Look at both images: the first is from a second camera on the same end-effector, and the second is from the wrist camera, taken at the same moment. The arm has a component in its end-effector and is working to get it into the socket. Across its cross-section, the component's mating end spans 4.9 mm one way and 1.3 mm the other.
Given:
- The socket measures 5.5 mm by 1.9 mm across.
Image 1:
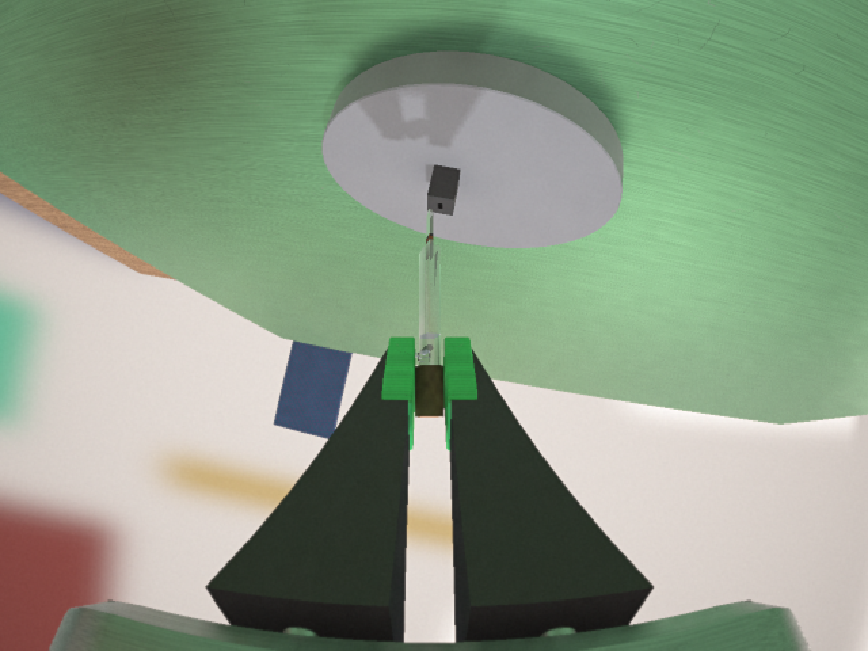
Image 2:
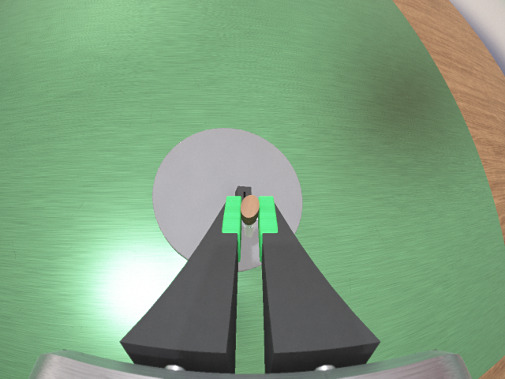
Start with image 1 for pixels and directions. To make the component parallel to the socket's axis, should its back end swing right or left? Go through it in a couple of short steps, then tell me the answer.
Tip at (429, 210)
50 mm back along its center line: (429, 353)
If it were straight, that would be at (398, 350)
The difference has a component of 31.1 px right
At about 3.15 px/mm, that's 31.1 / 3.15 = 9.9 mm
Its back end leans asin(9.9 / 50) = 11° that way, so its tip points left
Final answer: left
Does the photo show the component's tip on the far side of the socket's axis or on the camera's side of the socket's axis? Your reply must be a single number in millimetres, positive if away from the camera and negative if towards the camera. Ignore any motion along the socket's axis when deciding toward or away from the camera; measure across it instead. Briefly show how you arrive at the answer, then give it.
Image 1: tip at (429, 210), socket at (440, 206)
Image 2: tip at (249, 234), socket at (244, 194)
Let g be the gap along the axis, d the offset away from image 1's camera, and s the offset to the right in image 1
s ≈ -3.6 mm
In image 1 it looks 2.1 mm out along the axis: 0.9 g + 0.44 d = 2.1
In image 2 it looks -23.7 mm out along the axis: 0.38 g + 0.86 d - 0.34 s = -23.7
Solving: g = 21.0 mm, d = -38.3 mm
Final answer: -38.3
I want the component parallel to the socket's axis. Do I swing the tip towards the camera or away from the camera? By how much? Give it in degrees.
towards, 1 degree
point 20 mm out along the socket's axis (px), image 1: (431, 247)
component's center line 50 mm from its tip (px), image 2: (249, 216)
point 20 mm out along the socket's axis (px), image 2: (249, 186)
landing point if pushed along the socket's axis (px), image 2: (244, 239)
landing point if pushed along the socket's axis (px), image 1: (441, 159)
